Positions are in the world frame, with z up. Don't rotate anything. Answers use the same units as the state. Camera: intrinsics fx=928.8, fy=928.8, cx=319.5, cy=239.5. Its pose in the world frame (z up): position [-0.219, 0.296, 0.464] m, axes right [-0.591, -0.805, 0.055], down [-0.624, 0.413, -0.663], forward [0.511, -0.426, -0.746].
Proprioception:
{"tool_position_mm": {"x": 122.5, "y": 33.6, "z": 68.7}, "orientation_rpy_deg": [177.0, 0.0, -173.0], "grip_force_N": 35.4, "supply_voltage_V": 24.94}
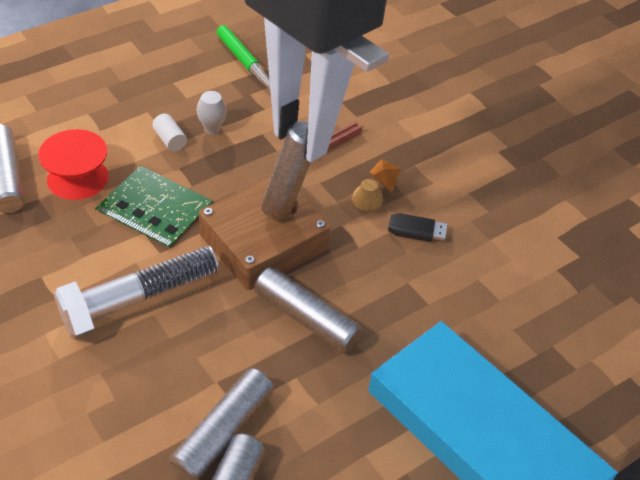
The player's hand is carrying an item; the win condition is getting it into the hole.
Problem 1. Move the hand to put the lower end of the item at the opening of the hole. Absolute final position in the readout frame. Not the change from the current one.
{"x": 127.1, "y": 26.0, "z": 65.6}
